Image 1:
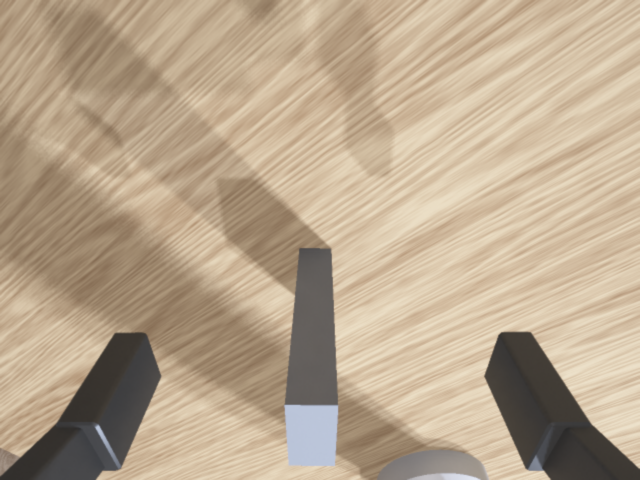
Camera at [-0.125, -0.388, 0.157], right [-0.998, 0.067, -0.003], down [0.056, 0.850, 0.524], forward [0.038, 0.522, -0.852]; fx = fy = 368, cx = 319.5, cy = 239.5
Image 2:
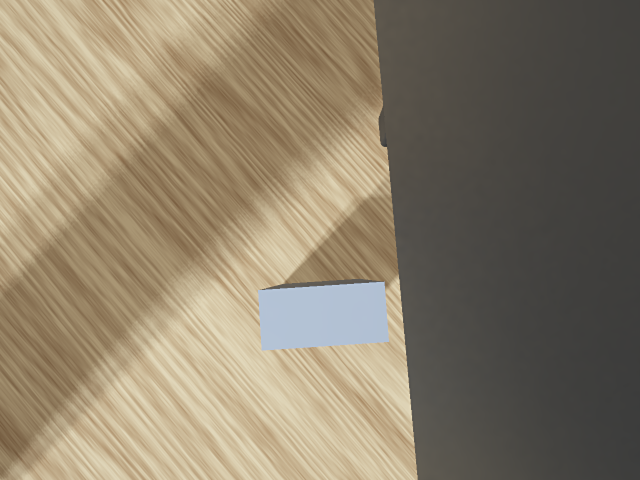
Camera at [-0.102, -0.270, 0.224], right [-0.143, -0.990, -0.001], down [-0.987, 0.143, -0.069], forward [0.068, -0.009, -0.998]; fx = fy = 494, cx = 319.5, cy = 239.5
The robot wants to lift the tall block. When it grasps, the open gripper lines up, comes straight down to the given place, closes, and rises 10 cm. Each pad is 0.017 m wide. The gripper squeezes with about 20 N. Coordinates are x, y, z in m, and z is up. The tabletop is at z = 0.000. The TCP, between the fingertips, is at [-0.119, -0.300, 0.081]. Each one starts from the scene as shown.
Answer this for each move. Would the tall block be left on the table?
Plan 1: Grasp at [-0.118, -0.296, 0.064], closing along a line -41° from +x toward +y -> Yes
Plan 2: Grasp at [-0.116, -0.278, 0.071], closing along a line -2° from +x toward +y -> No
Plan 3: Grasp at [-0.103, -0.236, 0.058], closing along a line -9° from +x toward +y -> Yes
